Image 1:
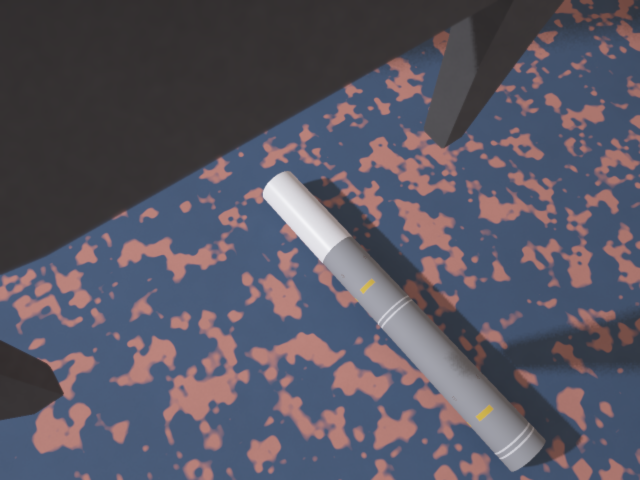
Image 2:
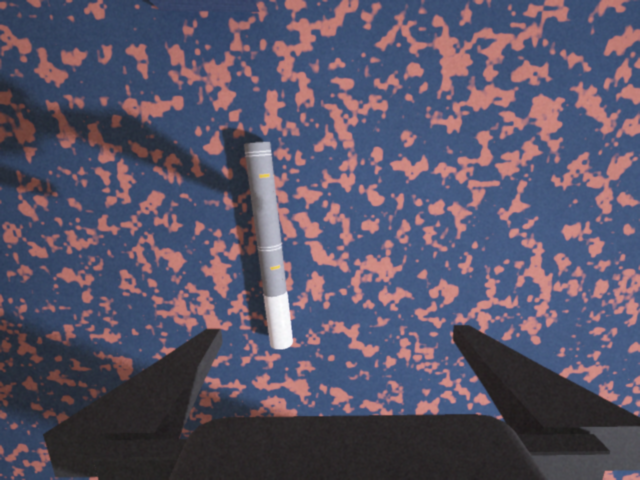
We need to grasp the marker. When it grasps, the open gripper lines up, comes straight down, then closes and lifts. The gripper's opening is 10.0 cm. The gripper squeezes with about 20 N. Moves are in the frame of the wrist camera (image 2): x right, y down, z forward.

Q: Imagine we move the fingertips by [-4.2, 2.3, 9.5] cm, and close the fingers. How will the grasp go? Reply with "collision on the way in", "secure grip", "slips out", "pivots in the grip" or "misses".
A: secure grip
